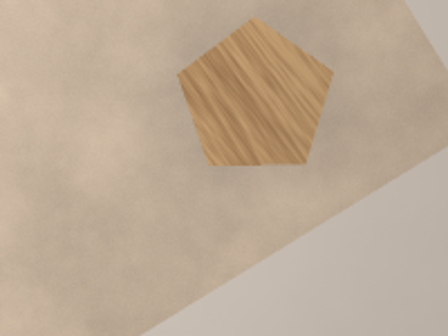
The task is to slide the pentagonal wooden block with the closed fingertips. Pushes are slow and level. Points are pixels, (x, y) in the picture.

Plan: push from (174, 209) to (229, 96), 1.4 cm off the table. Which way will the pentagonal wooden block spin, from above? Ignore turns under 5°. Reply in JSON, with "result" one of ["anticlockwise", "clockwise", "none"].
{"result": "clockwise"}

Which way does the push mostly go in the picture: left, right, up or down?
up
